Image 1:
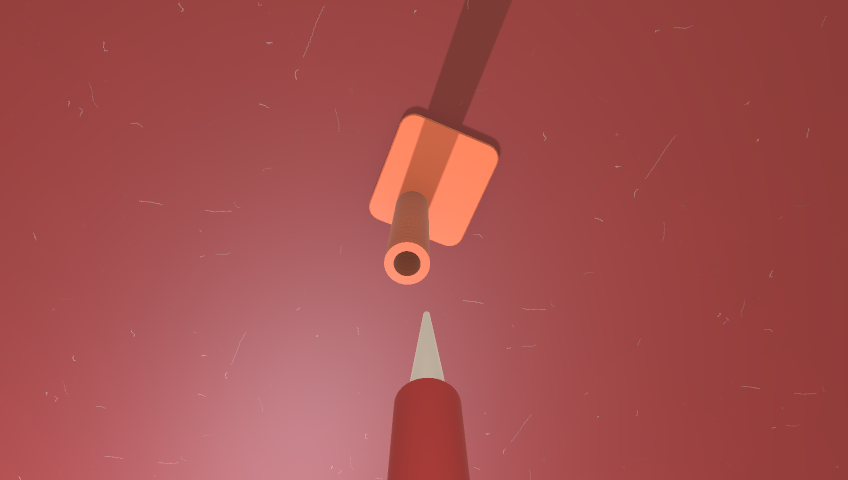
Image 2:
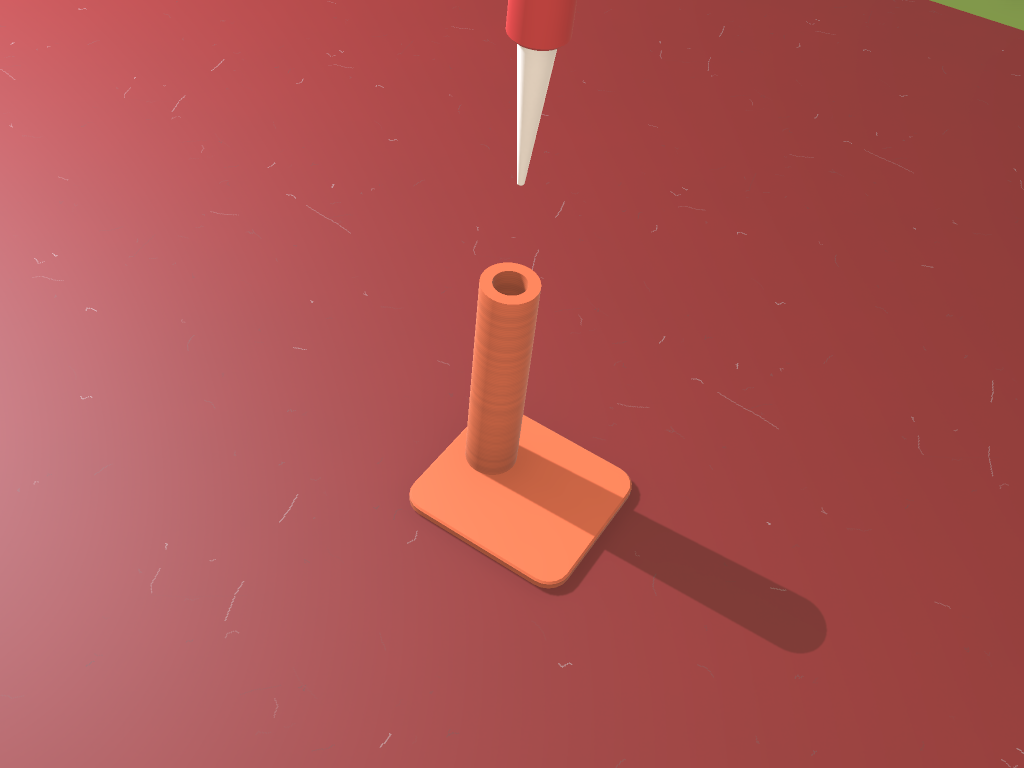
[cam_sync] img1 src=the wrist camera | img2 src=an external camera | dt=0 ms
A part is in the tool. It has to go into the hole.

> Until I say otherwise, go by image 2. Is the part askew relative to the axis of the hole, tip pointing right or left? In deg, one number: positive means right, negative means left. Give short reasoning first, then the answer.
Tip at [520, 183]
30 mm back along its center line: [533, 78]
If it were straight, that would be at [532, 78]
The difference has a component of 0.8 px right
At about 4.29 px/mm, that's 0.8 / 4.29 = 0.2 mm
Its back end leans asin(0.2 / 30) = 0° that way
Answer: 0

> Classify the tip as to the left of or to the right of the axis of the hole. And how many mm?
left, 0.3 mm

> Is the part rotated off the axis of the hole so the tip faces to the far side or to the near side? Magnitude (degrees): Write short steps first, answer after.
Tip at [520, 183]
30 mm back along its center line: [533, 78]
If it were straight, that would be at [532, 78]
The difference has a component of 0.1 px to the near side
At about 2.32 px/mm, that's 0.1 / 2.32 = 0.0 mm
Its back end leans asin(0.0 / 30) = 0° that way
Answer: 0°

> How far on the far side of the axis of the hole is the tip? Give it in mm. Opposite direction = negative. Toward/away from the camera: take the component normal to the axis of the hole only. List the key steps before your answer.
Image 2: tip at [520, 183], hole at [510, 283]
Image 1: tip at [426, 314], hole at [407, 263]
Let g be the gap along the axis, d the offset away from image 2's camera, and s the offset to the right in image 2
s ≈ -0.3 mm
In image 2 it looks 25.5 mm out along the axis: 0.74 g + 0.67 d = 25.5
In image 1 it looks 7.3 mm across the axis (right is positive): -0.98 d - 0.21 s = 7.3
Solving: g = 41.1 mm, d = -7.4 mm
Answer: -7.4
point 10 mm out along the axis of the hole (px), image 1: [406, 274]
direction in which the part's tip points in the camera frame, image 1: [0.00, -0.34, 0.94]
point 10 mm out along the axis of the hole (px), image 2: [513, 256]
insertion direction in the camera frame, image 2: [-0.08, 0.67, 0.74]
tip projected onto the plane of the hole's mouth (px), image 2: [507, 300]
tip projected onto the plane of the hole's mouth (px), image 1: [426, 262]

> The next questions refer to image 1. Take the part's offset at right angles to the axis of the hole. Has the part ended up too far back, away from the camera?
No

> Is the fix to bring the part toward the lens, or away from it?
Away from the lens, 0.9 mm.
